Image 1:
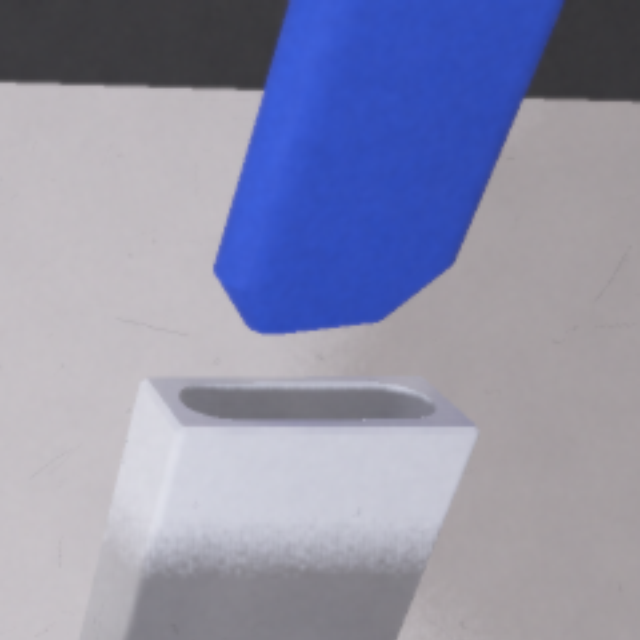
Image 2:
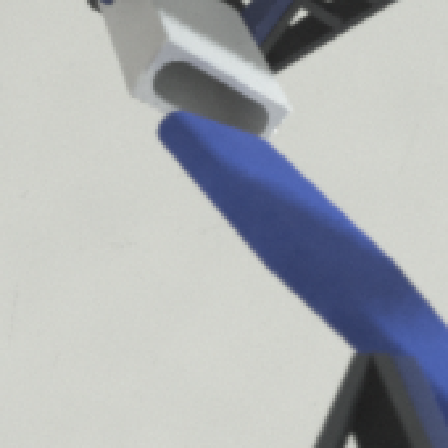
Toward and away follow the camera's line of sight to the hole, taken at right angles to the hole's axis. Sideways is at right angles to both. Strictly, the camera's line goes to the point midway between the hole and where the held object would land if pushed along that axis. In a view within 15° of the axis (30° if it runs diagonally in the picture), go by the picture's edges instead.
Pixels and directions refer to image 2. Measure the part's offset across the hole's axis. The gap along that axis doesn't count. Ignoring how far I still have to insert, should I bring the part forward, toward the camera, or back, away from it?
I should bring it forward.

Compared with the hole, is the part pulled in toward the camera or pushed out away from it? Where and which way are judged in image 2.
Pushed out

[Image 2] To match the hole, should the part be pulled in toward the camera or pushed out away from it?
Pulled in

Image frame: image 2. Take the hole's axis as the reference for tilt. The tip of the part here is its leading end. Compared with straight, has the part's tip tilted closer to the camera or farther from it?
Farther from the camera.

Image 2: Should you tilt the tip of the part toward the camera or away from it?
toward

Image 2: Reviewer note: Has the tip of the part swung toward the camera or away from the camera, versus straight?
The tip has swung 3° away from the camera.

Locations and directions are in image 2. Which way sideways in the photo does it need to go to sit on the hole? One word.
right

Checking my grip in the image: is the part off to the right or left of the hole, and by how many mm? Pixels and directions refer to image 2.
Left, 2.1 mm

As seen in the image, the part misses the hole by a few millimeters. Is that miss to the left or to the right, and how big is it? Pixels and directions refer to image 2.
To the left, 2.1 mm

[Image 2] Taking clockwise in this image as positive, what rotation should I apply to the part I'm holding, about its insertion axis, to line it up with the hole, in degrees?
+9°

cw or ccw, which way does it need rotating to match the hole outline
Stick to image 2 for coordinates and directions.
cw

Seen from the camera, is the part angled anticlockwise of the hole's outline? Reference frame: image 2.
Yes

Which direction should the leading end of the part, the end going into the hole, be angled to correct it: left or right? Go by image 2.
right

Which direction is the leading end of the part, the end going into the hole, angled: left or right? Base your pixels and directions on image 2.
left

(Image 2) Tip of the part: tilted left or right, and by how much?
Left by 8°
